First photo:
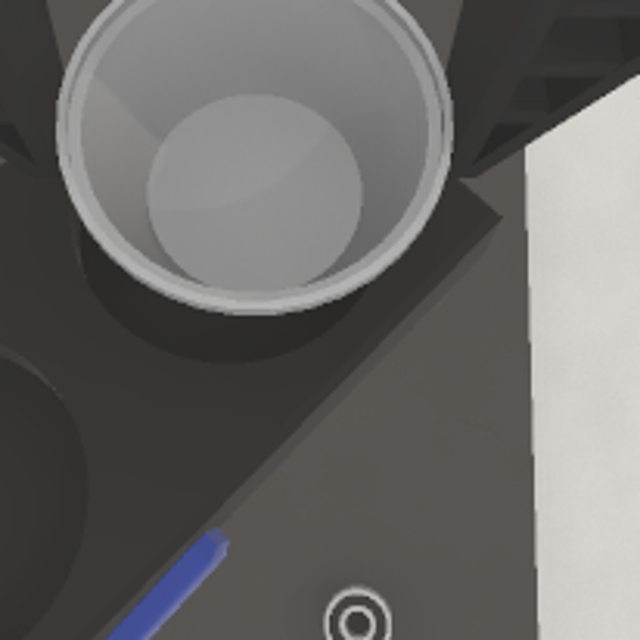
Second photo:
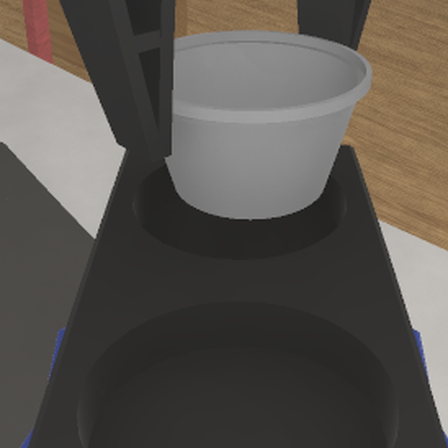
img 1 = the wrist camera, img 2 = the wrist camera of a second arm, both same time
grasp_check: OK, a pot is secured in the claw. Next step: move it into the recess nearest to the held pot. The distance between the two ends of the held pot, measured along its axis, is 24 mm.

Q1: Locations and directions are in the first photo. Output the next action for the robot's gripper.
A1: It's lined up and straight, so guide it straight in.
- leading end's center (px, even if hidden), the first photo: (254, 194)
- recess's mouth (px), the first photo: (229, 205)
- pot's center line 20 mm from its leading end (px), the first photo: (254, 131)
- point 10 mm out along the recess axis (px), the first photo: (227, 177)
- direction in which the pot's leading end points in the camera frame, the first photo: [0.00, 0.40, 0.92]
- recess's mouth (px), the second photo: (239, 197)
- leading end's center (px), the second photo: (249, 179)
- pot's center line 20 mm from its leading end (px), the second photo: (250, 84)
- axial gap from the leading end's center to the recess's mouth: 2.4 mm
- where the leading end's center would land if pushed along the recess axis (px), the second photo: (249, 190)
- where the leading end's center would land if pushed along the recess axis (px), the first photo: (254, 201)
